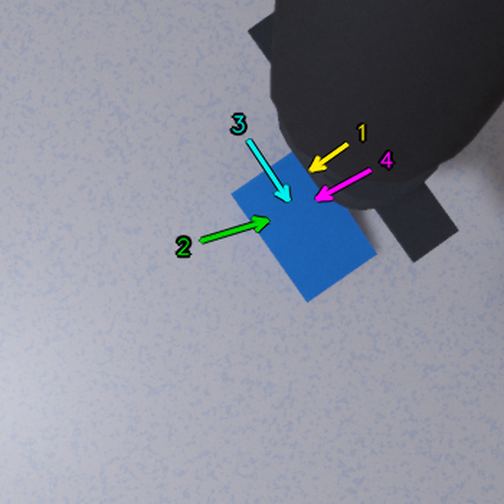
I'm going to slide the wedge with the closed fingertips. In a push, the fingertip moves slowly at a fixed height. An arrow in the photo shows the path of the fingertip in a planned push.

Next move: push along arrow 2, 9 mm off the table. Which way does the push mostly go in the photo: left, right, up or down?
right

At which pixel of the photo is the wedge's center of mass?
(295, 211)

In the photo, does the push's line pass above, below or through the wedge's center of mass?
Through it

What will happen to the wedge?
It slides along with almost no turn.
